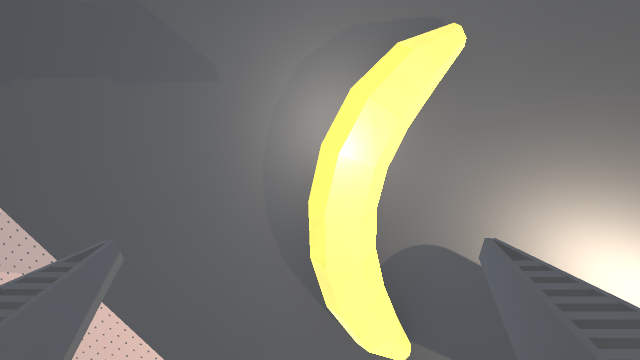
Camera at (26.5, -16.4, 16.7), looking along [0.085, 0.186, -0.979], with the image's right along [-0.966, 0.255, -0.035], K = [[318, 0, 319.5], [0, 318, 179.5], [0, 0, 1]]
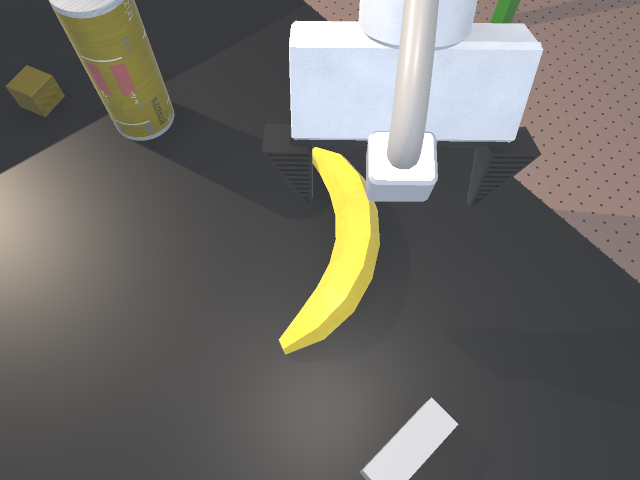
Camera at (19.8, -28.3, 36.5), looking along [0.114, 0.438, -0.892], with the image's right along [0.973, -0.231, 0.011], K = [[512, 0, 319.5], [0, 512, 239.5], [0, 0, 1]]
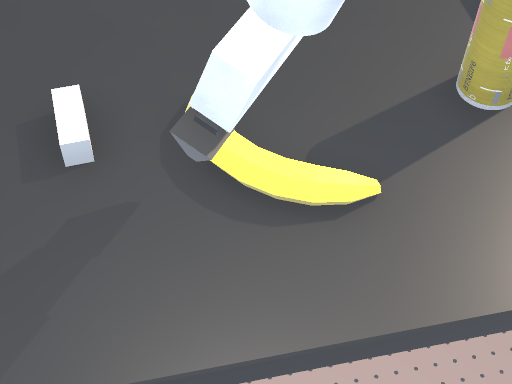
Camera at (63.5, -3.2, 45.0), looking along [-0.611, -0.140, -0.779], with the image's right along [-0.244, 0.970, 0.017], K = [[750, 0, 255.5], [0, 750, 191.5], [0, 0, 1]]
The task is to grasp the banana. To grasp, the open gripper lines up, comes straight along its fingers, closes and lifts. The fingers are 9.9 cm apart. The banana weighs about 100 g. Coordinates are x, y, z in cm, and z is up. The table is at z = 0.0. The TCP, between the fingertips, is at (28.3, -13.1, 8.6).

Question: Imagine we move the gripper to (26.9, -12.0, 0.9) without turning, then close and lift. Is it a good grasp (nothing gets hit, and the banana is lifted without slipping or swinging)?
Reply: Yes.
